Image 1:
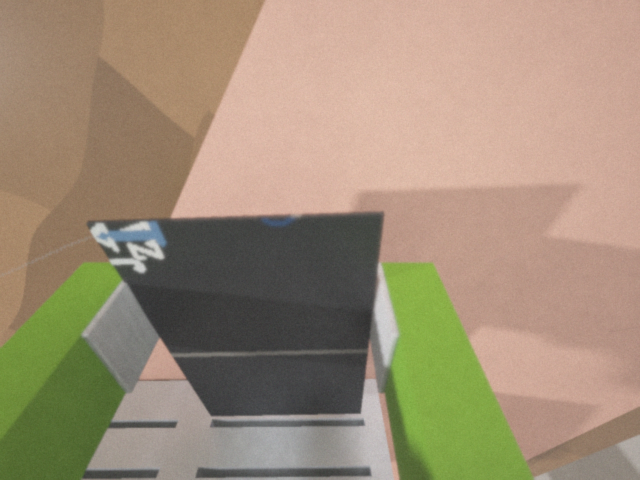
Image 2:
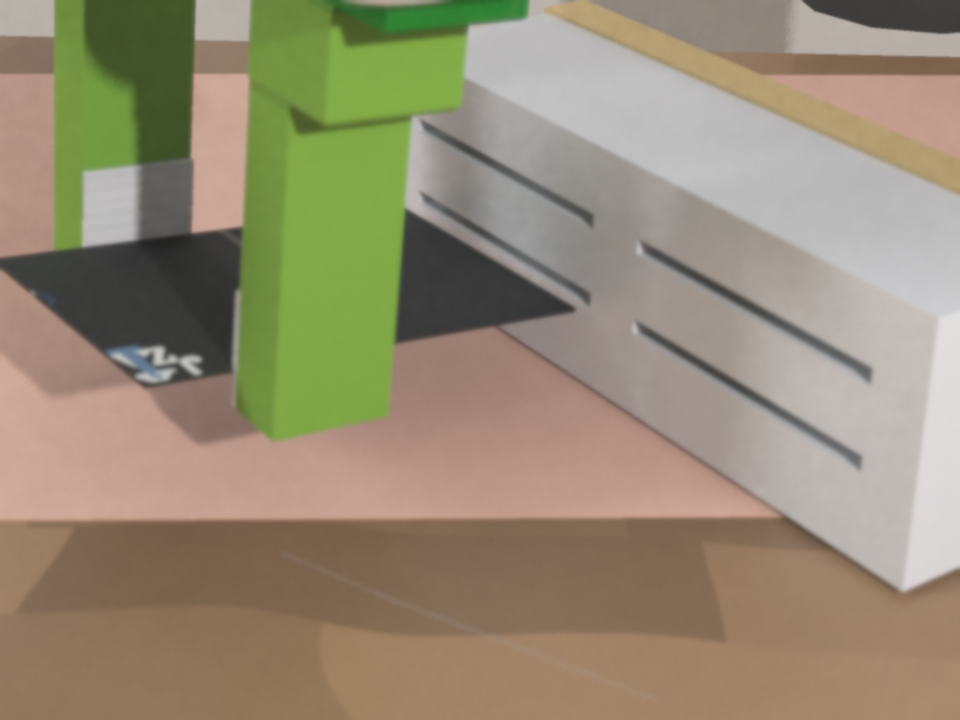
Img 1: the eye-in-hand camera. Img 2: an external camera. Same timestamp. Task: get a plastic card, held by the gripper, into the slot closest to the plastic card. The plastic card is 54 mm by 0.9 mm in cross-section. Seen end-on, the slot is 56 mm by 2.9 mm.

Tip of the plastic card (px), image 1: (285, 414)
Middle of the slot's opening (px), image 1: (288, 422)
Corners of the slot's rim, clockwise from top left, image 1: (212, 419), (364, 417), (365, 426), (209, 427)
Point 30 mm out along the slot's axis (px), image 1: (282, 370)
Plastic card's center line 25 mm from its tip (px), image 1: (276, 380)
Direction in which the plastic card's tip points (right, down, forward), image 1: [0.04, 0.78, 0.63]
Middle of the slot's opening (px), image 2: (499, 245)
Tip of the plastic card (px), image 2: (485, 256)
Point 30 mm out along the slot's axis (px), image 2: (363, 283)
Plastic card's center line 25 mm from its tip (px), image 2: (374, 272)
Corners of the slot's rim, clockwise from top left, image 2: (418, 189), (590, 292), (590, 307), (418, 203)
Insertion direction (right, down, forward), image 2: [0.82, -0.26, 0.51]
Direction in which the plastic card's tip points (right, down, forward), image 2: [0.79, -0.15, 0.59]
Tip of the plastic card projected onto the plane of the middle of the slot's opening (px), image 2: (501, 251)
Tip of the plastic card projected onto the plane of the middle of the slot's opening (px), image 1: (286, 419)
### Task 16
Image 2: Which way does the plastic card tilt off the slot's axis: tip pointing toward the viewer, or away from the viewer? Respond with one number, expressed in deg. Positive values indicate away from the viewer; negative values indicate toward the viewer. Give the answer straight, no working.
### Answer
6
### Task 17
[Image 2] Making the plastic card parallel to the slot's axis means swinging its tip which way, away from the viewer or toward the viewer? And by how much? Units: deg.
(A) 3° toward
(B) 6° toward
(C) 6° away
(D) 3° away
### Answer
B
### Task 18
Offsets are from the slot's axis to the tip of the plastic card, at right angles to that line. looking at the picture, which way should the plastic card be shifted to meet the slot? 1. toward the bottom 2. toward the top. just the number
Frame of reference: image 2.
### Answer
2
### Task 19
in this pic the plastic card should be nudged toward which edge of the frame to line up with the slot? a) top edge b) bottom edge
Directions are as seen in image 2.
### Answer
a
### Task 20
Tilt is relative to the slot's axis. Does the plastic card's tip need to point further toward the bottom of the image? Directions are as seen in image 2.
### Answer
No
